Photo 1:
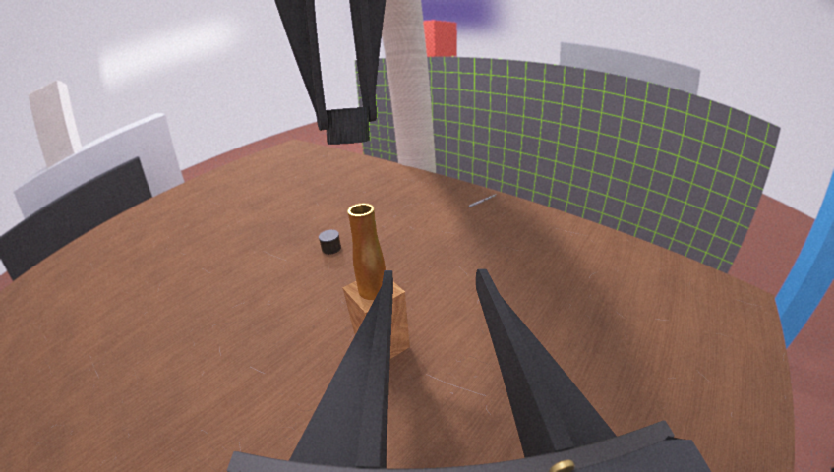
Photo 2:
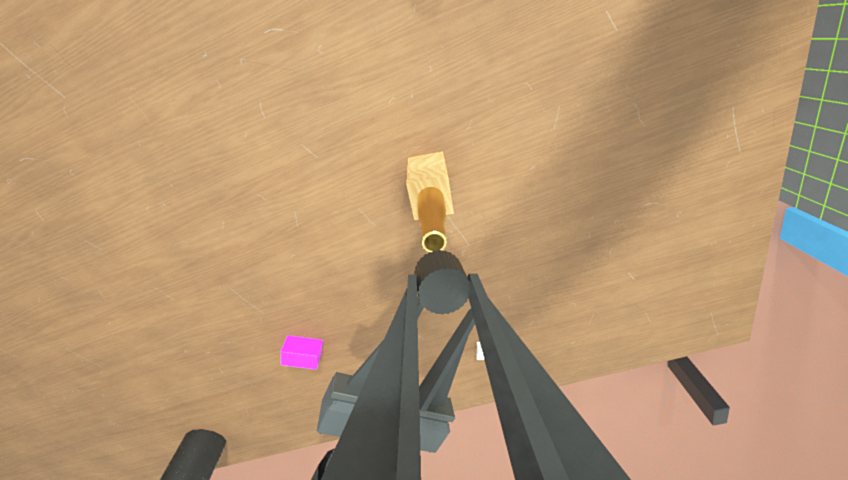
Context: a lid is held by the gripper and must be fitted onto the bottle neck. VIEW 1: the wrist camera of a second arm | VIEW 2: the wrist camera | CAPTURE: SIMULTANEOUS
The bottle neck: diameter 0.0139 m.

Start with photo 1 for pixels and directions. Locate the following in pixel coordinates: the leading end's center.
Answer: (348, 141)

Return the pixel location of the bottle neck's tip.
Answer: (360, 209)

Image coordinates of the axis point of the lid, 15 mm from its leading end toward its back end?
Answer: (346, 111)

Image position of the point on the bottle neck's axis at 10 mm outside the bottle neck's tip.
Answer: (358, 192)

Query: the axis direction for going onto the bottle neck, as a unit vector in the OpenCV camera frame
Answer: [0.04, 0.84, 0.54]

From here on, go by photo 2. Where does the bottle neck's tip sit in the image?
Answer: (434, 242)

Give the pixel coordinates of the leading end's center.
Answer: (438, 271)

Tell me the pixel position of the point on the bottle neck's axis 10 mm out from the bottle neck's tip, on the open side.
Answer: (435, 253)

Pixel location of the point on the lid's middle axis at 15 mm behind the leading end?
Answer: (443, 289)

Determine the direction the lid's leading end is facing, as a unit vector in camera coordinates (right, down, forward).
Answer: [-0.12, -0.40, 0.91]

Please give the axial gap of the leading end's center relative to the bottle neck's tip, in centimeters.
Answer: 3.5 cm

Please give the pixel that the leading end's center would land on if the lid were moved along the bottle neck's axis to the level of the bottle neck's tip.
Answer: (434, 231)

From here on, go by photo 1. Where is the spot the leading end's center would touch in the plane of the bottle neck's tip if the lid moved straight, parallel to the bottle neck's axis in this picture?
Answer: (356, 204)

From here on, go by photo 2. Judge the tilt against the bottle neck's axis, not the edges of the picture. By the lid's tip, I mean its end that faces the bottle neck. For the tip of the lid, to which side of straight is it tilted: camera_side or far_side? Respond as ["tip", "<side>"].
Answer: ["tip", "far_side"]

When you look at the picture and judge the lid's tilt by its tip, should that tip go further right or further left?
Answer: The tip should go further right.

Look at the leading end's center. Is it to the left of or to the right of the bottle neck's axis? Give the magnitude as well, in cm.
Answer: Right, 0.1 cm

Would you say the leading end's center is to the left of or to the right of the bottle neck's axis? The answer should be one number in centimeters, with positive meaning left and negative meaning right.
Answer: -0.1

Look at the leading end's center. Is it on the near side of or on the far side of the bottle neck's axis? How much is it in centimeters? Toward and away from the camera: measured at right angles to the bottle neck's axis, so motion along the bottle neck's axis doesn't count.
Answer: Near side, 0.7 cm

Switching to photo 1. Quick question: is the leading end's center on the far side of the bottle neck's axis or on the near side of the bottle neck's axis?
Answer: Far side

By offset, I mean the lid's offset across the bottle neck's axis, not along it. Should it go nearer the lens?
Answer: Yes
